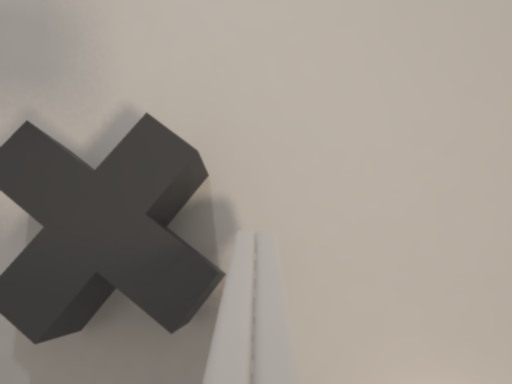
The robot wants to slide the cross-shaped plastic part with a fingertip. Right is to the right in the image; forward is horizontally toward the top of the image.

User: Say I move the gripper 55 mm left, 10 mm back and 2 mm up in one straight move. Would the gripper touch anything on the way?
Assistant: Yes

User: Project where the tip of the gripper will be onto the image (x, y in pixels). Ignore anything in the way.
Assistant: (58, 276)
